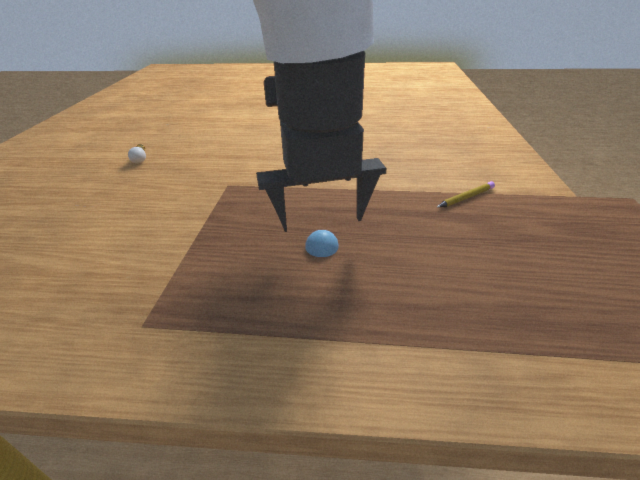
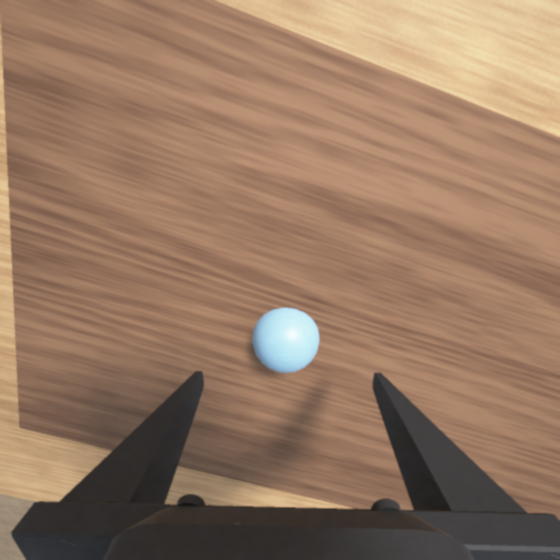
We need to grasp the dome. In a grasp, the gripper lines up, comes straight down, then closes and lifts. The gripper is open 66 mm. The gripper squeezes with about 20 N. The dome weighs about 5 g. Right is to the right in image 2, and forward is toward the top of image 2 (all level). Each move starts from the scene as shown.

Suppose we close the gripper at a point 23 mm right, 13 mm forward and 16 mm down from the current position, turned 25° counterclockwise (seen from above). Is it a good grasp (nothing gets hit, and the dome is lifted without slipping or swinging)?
No.

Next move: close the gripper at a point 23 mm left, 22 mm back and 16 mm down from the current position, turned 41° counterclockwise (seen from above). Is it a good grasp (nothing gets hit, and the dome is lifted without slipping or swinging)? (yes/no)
no

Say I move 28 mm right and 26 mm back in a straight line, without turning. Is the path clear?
Yes
